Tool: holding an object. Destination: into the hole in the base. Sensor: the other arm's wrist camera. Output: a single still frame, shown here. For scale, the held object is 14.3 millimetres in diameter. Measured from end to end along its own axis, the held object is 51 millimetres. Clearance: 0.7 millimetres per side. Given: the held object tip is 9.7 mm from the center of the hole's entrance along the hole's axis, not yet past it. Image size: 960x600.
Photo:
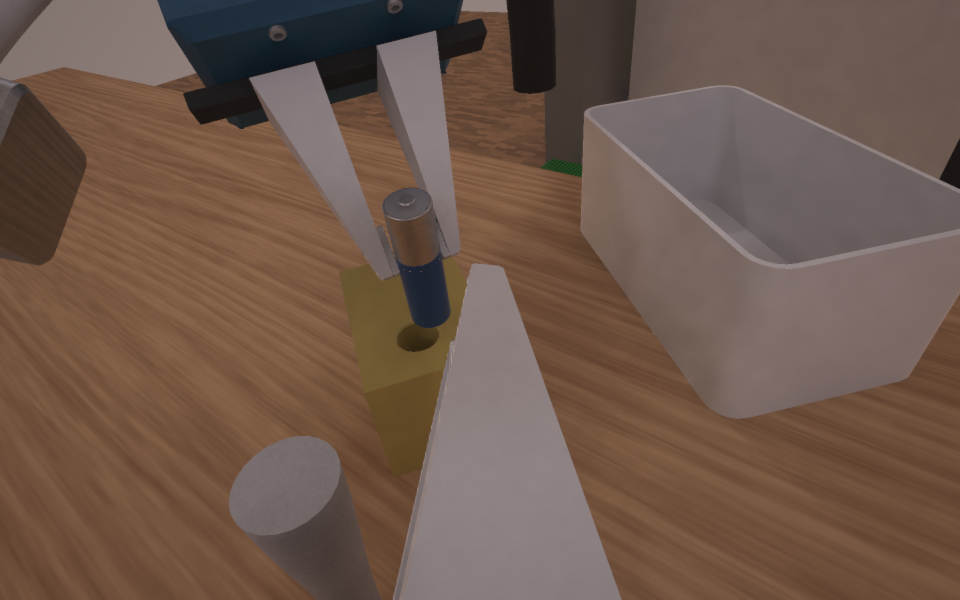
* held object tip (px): (430, 312)
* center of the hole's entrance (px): (417, 335)
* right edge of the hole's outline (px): (438, 330)
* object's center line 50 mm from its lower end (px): (406, 202)
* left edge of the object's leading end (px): (411, 317)
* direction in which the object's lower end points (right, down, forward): [0.07, 0.64, 0.76]
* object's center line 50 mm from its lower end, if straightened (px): (405, 184)
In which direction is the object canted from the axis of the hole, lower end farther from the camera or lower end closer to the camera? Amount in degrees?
farther, 11°
